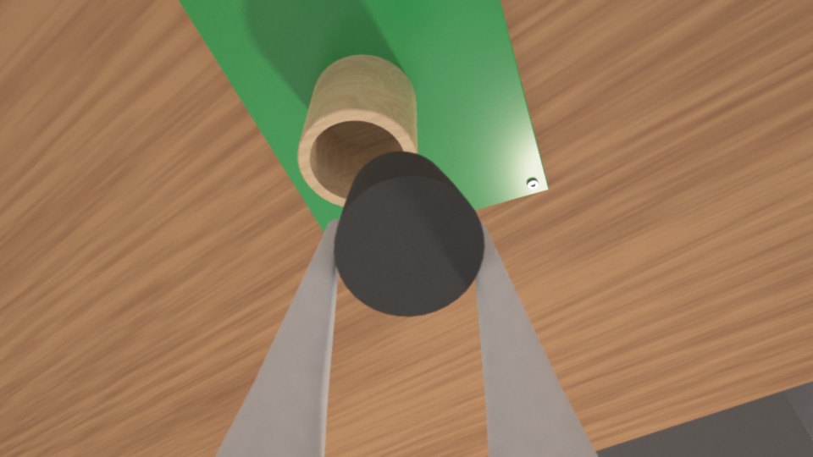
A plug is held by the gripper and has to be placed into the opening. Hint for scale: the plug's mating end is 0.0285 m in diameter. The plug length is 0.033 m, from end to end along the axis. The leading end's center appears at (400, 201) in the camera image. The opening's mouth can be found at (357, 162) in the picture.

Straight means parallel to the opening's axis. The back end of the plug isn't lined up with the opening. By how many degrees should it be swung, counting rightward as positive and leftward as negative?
-2°

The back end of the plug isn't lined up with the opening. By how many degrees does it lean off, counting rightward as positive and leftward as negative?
+2°

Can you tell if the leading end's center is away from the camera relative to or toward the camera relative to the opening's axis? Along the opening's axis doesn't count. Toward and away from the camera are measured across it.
toward

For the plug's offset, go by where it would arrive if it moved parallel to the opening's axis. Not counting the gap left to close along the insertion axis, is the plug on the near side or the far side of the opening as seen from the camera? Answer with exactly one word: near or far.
near

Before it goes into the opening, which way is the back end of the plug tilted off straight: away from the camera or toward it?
The back end is tilted 21° toward the camera.

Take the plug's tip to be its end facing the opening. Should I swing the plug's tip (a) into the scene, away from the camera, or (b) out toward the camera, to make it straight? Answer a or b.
b

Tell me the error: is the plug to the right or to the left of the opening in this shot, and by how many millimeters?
To the right, 12.4 millimeters

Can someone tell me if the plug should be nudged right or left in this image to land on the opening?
It should be nudged left.

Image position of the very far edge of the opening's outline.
(356, 200)

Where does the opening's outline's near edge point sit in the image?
(359, 120)

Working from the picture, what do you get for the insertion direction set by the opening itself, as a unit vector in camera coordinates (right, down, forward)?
[0.00, -0.65, 0.76]

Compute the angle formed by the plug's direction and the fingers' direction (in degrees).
32

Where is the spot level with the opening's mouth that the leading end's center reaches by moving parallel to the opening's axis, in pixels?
(400, 144)

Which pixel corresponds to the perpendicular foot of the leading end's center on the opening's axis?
(350, 221)
